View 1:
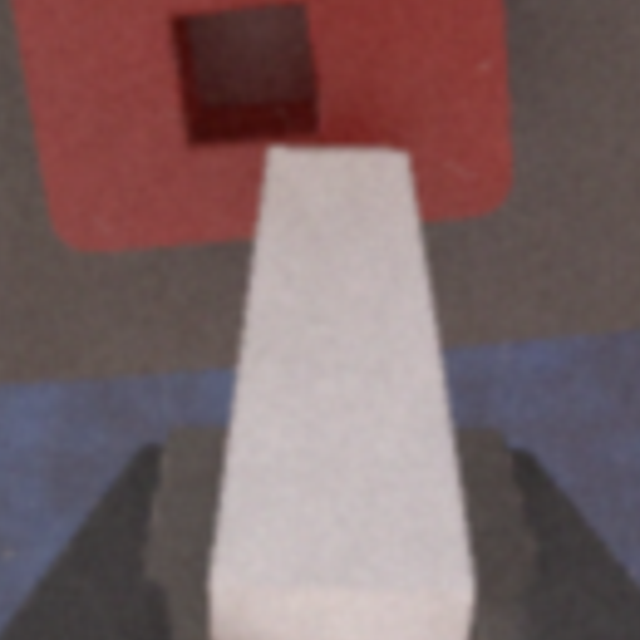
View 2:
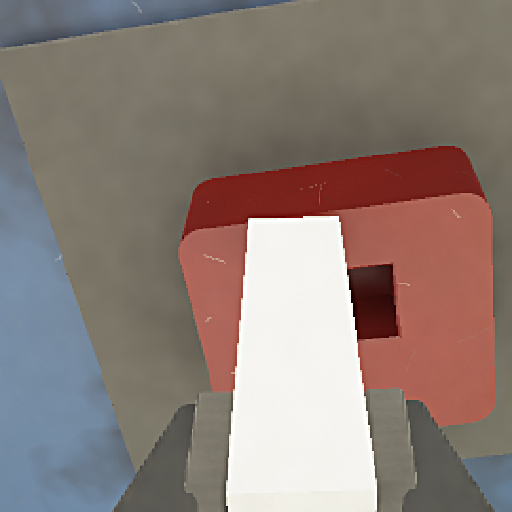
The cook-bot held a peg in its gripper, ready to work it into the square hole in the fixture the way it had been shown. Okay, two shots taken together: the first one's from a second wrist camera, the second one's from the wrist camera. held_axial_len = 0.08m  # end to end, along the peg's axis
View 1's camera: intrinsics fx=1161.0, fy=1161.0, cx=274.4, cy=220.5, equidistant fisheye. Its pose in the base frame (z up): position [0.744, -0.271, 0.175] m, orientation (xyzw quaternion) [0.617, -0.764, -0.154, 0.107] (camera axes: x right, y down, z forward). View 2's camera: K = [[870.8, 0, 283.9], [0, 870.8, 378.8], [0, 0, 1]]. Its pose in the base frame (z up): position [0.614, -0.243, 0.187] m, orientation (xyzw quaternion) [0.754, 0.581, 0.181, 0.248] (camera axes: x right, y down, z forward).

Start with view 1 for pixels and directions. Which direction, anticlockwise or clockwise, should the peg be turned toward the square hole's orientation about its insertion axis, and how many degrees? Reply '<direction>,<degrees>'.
anticlockwise,7
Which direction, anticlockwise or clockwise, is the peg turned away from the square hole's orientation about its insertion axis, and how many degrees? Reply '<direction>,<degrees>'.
clockwise,7
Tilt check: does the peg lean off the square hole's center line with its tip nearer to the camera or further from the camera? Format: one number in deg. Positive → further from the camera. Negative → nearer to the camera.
-3
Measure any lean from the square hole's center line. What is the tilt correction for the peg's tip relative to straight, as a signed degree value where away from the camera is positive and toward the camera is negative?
+3°
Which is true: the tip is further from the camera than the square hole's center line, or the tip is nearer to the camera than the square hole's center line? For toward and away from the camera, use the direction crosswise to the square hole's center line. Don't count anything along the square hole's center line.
Further
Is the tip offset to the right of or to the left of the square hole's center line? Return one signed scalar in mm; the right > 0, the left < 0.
+12
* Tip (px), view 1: [336, 212]
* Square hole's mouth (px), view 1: [245, 76]
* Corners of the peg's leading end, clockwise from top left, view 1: [269, 148], [406, 151], [399, 273], [269, 270]
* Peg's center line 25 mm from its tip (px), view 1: [336, 305]
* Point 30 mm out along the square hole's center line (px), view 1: [231, 147]
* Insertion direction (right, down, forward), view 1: [0.03, -0.37, 0.93]
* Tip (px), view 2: [295, 259]
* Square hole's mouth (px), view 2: [353, 307]
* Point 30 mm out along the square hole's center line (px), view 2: [361, 391]
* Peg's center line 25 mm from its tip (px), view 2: [297, 321]
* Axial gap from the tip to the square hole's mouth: 8 mm
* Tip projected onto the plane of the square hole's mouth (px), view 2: [295, 241]
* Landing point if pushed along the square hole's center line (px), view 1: [334, 192]
